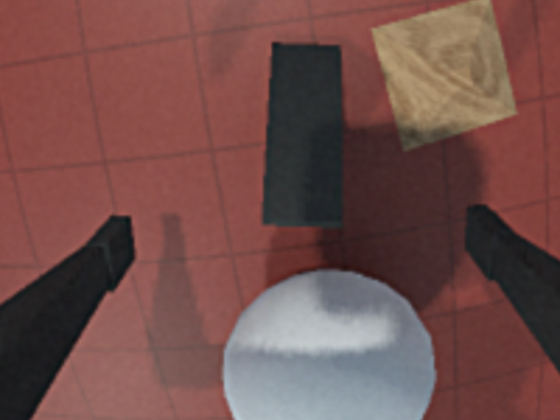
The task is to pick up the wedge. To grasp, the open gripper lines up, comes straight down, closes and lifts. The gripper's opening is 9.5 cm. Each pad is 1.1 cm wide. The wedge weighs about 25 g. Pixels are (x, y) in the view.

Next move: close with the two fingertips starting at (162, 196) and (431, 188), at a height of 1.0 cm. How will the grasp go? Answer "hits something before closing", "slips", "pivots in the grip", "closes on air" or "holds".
holds
